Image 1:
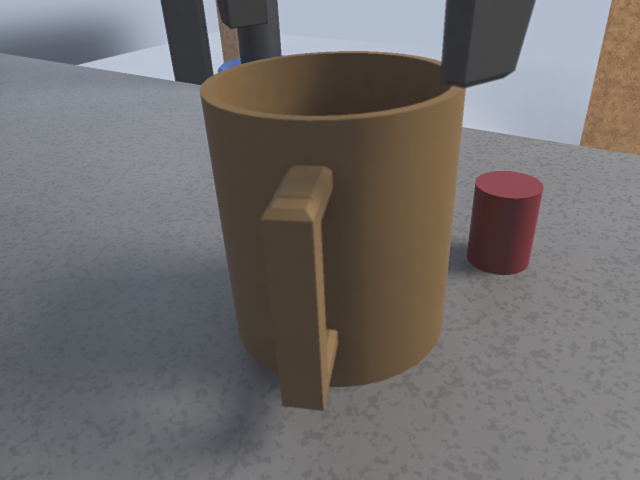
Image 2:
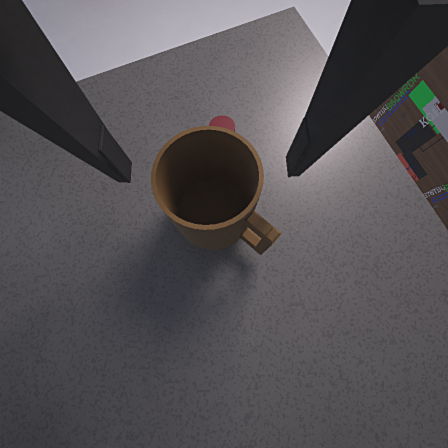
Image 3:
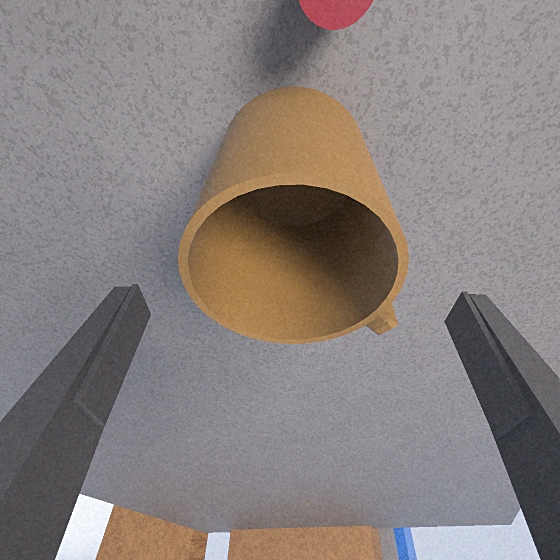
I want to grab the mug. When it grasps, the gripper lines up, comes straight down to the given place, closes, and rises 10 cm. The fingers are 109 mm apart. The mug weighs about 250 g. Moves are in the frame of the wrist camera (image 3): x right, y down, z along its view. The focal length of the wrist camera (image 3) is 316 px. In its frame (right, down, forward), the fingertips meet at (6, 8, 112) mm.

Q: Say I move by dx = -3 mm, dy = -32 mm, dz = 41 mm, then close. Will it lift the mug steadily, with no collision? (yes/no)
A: yes

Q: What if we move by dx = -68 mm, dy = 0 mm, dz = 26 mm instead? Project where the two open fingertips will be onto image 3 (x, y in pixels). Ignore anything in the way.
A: (17, 295) and (263, 301)

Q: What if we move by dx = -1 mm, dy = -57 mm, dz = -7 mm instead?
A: (134, 131) and (460, 135)

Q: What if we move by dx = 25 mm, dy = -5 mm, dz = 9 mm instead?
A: (219, 285) and (503, 292)

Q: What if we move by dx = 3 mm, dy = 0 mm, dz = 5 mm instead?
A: (158, 298) and (452, 305)

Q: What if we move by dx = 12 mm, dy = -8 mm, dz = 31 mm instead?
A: (200, 277) and (440, 282)

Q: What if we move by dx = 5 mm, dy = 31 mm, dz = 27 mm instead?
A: (182, 364) and (430, 371)
